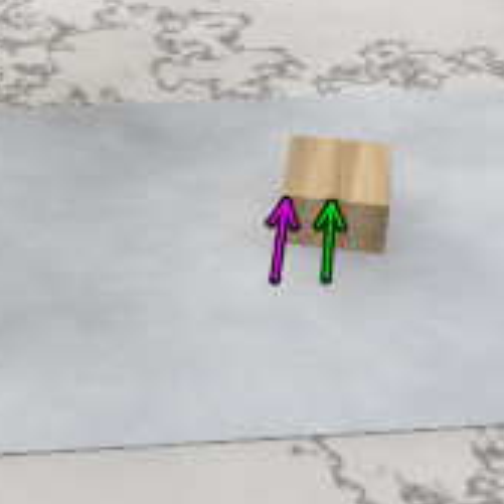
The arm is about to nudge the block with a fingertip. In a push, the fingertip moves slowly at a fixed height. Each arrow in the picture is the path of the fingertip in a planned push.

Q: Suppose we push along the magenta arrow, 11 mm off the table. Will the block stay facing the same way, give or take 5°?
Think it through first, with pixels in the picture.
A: The push goes from [274, 280] to [286, 201].
In the picture, it goes mostly up.
The center of mass is at [335, 192].
The push's line passes left of the center of mass.
Pushing up, left of the center of mass, turns it clockwise.
Answer: No.
